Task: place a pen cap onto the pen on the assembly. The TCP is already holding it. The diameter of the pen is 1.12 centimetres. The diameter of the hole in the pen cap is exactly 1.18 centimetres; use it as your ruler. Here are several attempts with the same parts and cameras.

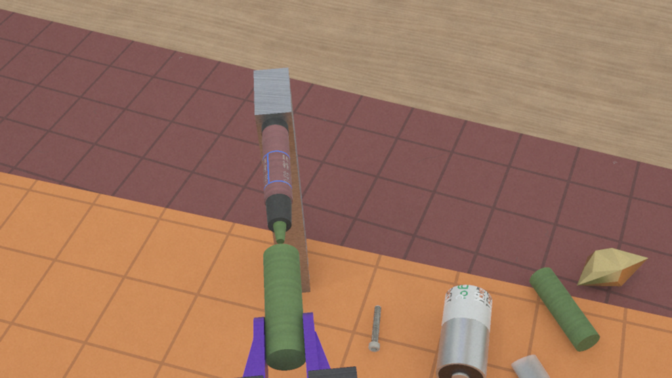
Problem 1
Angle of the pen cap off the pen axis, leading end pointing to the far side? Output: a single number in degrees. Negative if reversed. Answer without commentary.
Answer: 0.0

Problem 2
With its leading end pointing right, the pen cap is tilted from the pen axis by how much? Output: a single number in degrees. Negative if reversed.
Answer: 0.0

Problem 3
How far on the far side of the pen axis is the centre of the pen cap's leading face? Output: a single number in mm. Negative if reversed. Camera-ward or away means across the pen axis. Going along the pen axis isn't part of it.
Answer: 0

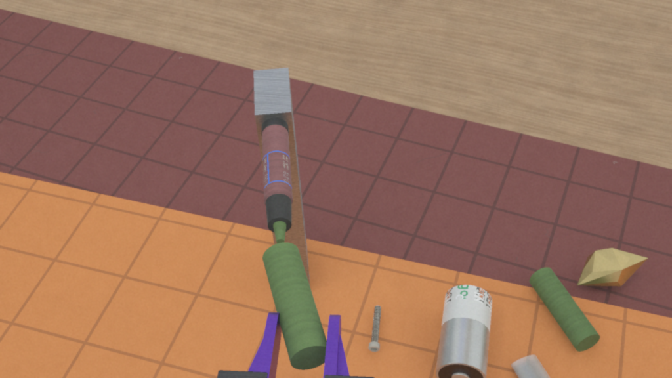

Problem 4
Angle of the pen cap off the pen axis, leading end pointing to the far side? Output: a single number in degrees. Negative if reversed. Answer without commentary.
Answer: 0.6

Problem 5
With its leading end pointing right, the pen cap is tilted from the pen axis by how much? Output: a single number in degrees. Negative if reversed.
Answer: -10.4

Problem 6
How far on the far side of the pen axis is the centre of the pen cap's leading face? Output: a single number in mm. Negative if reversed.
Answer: -6

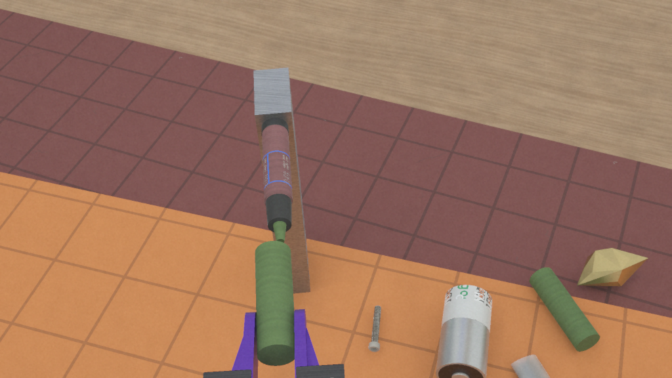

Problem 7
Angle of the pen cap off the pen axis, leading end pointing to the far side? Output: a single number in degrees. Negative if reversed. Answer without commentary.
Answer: 0.0

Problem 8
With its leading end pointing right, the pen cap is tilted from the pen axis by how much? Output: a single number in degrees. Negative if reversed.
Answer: 0.0

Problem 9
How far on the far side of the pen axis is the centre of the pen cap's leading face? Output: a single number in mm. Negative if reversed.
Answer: 2

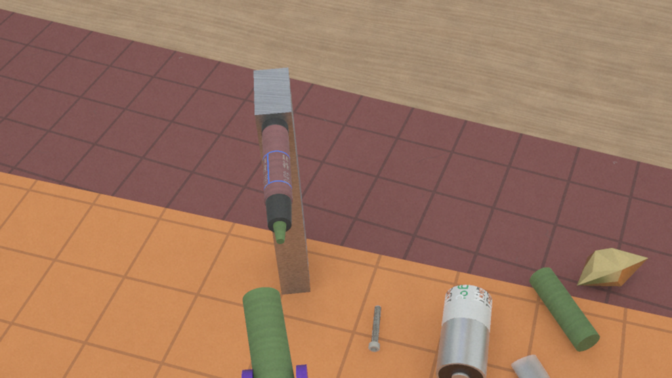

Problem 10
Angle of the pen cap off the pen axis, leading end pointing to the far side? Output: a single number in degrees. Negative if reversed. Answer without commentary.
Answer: -6.6

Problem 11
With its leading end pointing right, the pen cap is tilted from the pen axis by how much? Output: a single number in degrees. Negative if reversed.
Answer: -6.4
